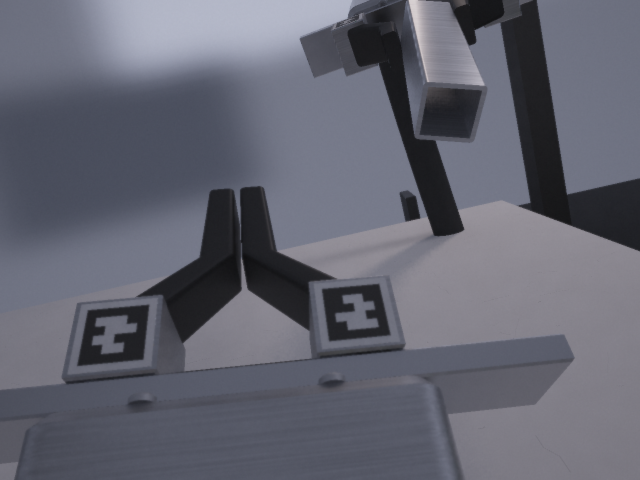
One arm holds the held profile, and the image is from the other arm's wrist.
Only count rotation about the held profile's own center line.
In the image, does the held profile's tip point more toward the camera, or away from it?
toward
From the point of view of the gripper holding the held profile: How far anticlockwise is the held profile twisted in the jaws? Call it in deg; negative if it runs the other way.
+24
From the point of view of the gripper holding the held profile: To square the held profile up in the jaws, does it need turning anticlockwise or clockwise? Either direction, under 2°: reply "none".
clockwise
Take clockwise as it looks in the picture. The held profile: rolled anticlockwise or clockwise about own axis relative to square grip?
clockwise
